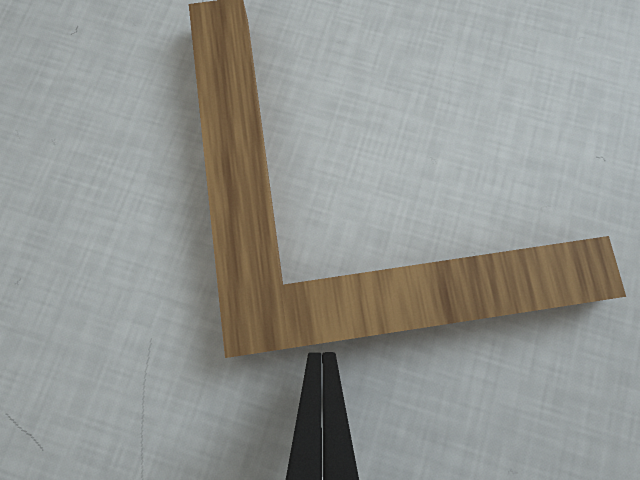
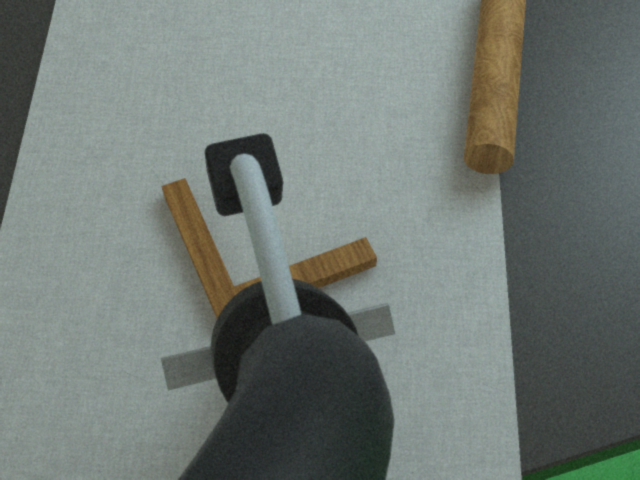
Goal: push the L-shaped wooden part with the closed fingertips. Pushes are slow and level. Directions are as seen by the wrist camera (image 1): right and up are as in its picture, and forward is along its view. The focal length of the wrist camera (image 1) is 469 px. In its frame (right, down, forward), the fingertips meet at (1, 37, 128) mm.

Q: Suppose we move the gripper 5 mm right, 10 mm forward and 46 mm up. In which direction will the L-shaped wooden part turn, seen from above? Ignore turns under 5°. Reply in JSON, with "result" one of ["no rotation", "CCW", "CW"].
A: {"result": "no rotation"}
